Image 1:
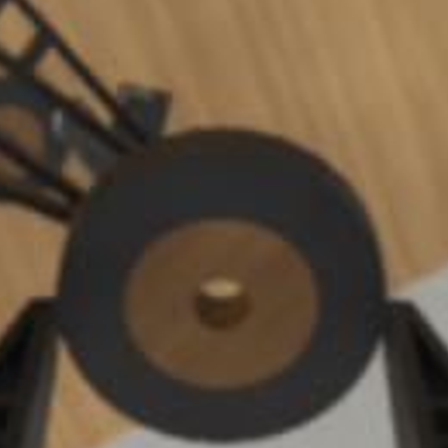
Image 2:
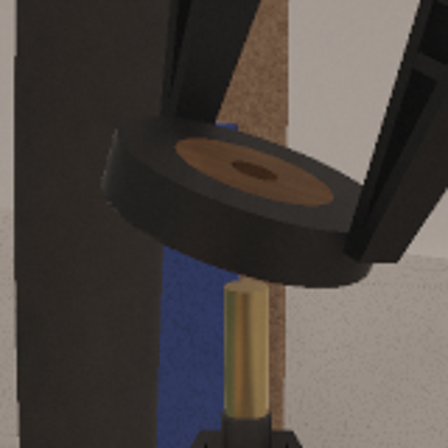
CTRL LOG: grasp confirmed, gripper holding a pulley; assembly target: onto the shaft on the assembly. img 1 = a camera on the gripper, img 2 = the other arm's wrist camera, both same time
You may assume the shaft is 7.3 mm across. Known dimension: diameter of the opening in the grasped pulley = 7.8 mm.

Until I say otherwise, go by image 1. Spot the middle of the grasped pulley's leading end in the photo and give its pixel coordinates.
[221, 272]
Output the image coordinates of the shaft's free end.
[194, 259]
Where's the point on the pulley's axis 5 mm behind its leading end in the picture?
[221, 289]
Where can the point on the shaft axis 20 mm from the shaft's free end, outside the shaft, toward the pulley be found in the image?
[230, 301]
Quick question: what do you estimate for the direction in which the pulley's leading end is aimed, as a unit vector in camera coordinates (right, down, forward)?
[0.02, -0.48, 0.88]
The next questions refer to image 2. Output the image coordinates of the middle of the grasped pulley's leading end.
[236, 226]
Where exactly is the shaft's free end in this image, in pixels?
[246, 286]
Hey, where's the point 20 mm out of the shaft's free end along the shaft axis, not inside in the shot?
[246, 162]
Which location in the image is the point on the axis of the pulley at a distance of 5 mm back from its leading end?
[245, 198]
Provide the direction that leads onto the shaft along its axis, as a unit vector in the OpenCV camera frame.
[0.00, 0.93, 0.36]
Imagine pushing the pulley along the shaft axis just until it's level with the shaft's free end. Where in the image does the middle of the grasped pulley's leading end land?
[236, 285]
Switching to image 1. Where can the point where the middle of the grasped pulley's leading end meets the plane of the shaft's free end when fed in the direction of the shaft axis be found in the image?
[204, 253]
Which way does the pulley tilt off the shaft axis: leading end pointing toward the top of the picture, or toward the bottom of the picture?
up
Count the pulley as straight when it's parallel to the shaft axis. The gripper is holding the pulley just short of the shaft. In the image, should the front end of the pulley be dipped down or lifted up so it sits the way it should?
down
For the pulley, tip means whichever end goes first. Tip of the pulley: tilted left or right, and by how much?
Right by 15°
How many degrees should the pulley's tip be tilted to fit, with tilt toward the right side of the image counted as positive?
-15°
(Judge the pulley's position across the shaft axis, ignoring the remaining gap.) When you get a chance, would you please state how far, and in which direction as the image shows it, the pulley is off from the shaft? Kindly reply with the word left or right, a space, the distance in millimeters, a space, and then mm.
right 2 mm
